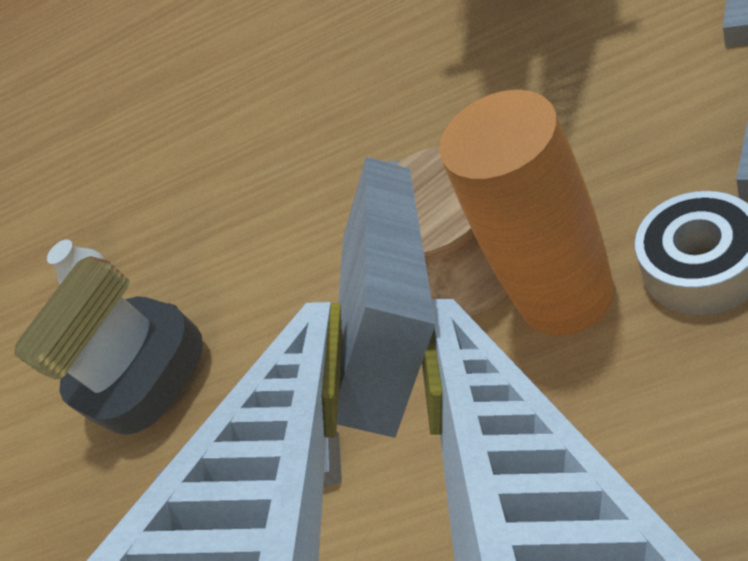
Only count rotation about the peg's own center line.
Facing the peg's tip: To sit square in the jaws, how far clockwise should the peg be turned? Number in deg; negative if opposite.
+17
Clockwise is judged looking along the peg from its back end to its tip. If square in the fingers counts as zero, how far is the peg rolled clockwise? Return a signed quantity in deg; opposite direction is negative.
+17
